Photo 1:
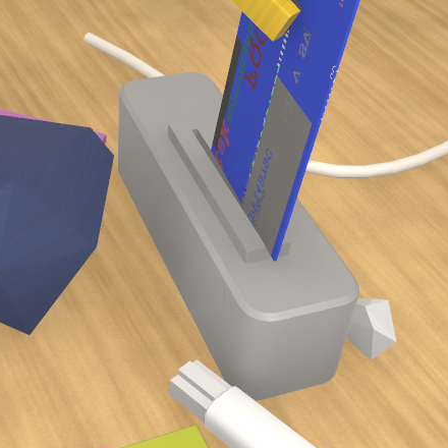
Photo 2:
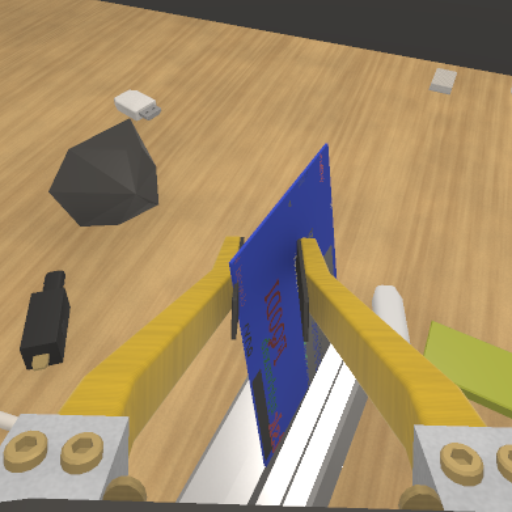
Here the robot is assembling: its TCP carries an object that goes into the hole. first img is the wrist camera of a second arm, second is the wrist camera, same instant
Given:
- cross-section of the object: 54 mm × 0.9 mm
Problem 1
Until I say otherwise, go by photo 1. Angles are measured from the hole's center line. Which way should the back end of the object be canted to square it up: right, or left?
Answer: It should be canted left.
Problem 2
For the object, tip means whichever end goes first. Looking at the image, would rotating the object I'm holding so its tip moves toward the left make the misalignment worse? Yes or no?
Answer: Yes
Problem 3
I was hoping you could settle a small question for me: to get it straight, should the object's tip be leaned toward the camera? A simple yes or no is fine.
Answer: No
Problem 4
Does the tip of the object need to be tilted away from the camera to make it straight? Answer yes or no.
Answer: yes
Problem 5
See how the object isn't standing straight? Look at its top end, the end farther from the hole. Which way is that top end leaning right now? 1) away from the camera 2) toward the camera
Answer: 1
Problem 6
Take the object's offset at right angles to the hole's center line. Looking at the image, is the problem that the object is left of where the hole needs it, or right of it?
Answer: It's right of it.
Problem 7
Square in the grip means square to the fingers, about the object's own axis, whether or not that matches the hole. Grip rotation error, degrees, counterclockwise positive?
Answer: -31.1°
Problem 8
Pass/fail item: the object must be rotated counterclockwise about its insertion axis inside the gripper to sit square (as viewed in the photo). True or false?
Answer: True
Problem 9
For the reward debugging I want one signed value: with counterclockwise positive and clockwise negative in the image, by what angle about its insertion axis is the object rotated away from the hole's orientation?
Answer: -2.3°
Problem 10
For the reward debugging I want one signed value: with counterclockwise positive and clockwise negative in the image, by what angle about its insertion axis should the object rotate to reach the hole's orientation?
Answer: 2.3°
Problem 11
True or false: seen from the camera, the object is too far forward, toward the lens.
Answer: True
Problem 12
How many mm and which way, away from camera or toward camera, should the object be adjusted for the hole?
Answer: 11.9 mm away from the camera.
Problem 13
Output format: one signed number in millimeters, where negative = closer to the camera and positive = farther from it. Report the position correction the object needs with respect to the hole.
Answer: 11.9
